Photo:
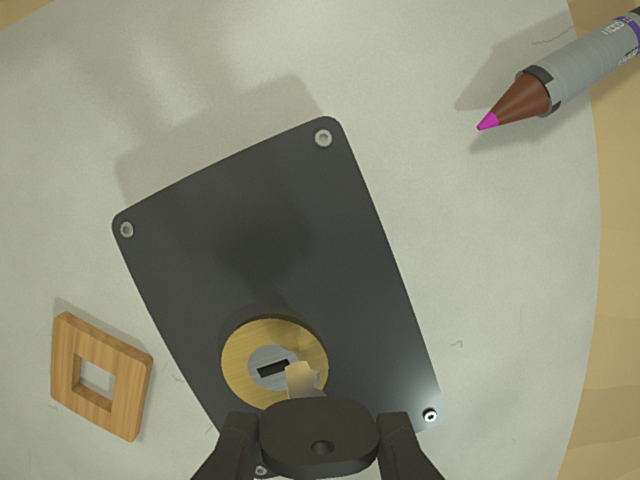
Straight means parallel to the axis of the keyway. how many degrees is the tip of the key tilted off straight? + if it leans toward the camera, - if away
-3°

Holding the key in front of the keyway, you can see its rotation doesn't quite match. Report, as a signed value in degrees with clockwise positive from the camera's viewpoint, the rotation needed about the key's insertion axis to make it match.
-23 degrees

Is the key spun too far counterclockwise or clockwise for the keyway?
Clockwise

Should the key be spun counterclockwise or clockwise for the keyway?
Counterclockwise

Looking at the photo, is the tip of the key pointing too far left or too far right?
It's pointing too far left.

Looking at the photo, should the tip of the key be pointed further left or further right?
It should be pointed further right.

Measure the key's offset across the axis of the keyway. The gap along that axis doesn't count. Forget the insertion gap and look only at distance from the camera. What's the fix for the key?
Move it away from the camera.

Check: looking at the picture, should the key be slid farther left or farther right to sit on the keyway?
Farther left

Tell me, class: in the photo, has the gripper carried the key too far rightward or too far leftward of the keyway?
It has carried it too far rightward.
